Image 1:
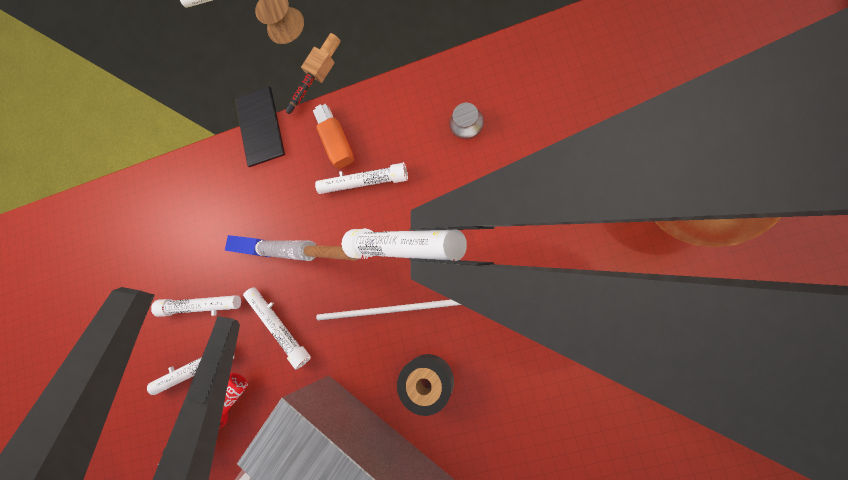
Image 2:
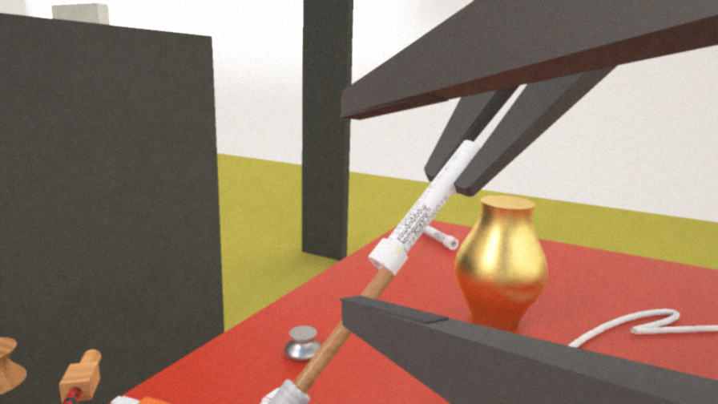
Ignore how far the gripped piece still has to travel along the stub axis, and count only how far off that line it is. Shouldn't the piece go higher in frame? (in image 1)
No
